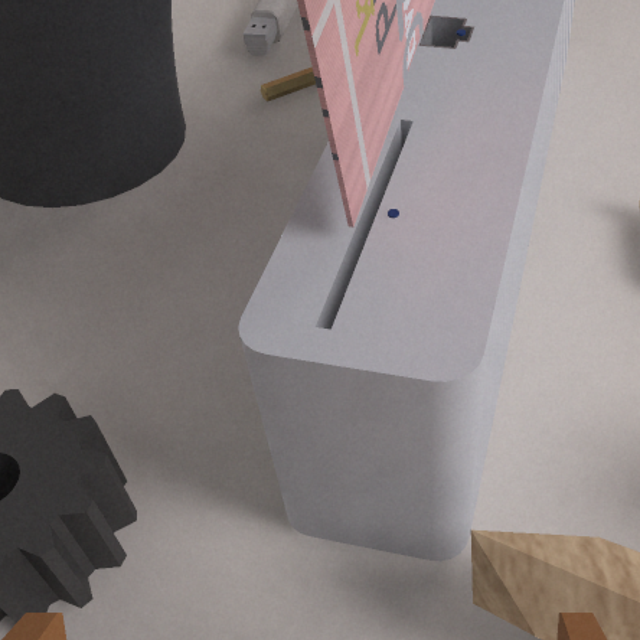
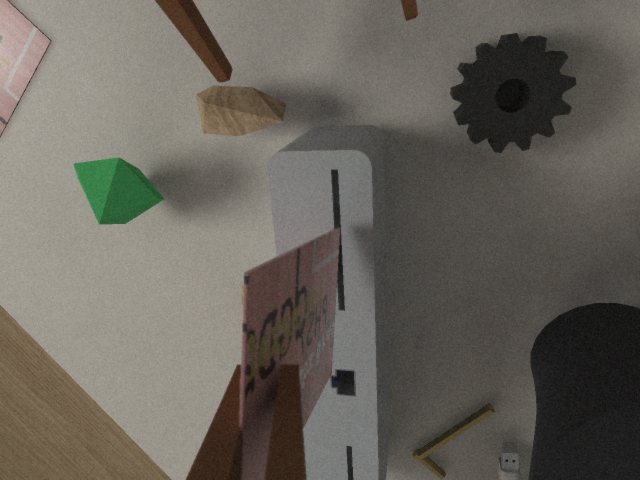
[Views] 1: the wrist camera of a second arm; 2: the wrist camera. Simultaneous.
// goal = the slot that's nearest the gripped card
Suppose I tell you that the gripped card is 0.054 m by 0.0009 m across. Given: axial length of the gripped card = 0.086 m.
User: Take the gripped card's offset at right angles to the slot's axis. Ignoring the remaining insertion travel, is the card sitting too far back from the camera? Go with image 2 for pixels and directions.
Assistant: Yes.

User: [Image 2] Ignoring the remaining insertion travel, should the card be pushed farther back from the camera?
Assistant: No.
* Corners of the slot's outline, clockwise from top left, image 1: (400, 119), (413, 120), (331, 329), (315, 327)
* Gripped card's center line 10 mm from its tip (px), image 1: (391, 56)

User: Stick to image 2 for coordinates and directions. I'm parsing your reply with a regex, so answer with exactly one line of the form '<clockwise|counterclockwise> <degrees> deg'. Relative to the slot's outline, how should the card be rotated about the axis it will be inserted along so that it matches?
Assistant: counterclockwise 3 deg
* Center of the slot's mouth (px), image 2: (338, 244)

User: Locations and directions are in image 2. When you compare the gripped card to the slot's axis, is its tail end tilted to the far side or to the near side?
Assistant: Near side
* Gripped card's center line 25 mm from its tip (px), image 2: (318, 321)
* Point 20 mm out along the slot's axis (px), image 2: (327, 268)
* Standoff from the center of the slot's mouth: 9.7 mm
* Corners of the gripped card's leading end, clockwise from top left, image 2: (337, 231), (340, 231), (332, 369), (329, 369)
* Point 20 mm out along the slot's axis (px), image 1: (362, 104)
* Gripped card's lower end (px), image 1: (396, 101)
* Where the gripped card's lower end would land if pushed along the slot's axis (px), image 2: (339, 288)
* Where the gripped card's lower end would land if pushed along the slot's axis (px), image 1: (398, 149)
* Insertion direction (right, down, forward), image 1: [0.03, 0.63, 0.78]
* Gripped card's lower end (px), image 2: (334, 301)

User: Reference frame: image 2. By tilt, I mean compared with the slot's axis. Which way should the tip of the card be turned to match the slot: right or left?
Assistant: Left

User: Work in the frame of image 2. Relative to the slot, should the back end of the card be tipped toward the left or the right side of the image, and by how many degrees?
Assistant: Toward the right side, 6 degrees

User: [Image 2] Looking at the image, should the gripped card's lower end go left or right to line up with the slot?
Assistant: Left

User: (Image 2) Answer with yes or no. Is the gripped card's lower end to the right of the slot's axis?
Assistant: Yes
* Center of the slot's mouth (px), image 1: (370, 211)
